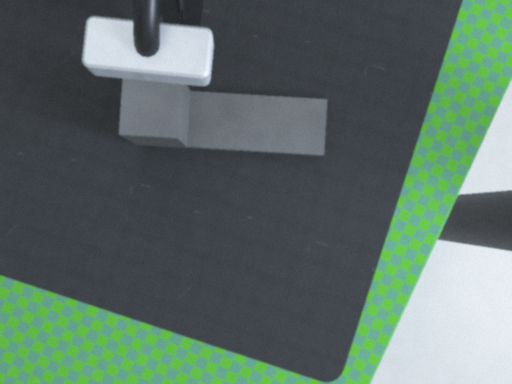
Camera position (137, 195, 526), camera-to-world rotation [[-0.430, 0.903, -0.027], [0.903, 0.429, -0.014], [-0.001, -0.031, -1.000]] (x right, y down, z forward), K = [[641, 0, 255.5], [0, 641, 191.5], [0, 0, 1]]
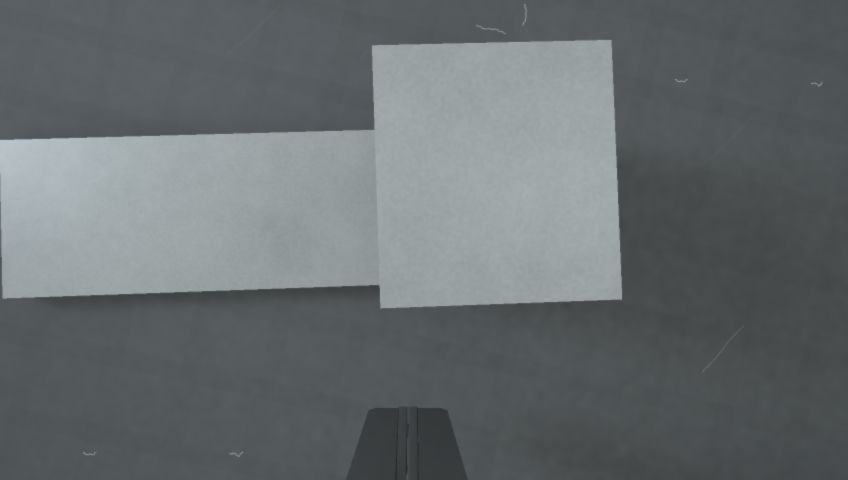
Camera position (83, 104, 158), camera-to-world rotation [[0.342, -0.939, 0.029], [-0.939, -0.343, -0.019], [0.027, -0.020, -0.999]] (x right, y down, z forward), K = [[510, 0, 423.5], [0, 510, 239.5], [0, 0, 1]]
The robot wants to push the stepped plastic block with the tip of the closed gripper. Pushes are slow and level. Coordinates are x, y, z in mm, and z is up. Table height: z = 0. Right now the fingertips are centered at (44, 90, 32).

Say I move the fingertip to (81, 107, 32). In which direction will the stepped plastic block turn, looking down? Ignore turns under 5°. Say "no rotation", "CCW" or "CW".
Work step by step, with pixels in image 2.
The push goes from (407, 419) to (395, 254).
In image 2, it goes mostly up.
The center of mass is at (391, 200).
The push's line passes through the center of mass.
Pushing up, through the center of mass, slides it with almost no turn.
Answer: no rotation
